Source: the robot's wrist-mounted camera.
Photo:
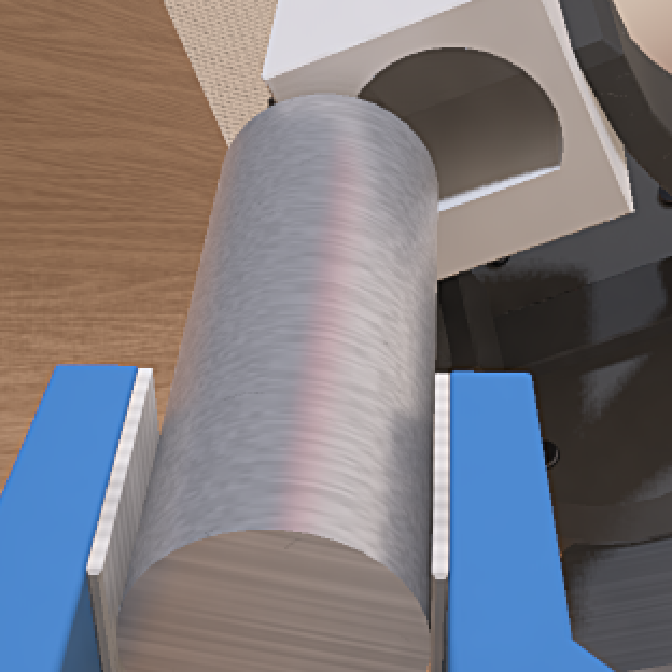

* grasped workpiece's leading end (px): (329, 190)
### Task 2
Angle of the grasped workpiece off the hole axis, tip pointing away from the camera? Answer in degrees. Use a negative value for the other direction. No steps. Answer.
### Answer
0
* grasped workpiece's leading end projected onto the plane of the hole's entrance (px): (330, 184)
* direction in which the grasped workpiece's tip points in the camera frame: [-0.02, -0.57, 0.82]
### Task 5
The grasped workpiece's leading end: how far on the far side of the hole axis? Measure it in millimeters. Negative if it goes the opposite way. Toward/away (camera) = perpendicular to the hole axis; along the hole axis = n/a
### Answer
7
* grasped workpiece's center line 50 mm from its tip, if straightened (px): (297, 439)
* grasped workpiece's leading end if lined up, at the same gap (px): (453, 154)
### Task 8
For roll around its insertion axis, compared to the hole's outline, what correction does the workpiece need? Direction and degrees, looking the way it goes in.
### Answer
Counterclockwise 38°
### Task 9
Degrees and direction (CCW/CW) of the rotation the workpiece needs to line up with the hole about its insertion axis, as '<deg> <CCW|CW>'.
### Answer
38 CCW
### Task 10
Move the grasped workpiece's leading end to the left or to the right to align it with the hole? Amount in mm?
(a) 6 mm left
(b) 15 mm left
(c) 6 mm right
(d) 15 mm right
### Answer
d
